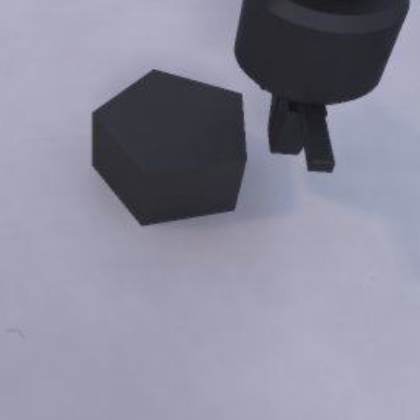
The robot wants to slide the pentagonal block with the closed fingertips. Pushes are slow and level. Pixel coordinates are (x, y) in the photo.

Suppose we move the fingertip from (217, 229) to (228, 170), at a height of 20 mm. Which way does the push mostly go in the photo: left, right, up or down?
up

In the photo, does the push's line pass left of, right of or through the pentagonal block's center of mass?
Right of it

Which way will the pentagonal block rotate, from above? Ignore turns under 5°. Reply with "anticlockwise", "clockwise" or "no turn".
anticlockwise
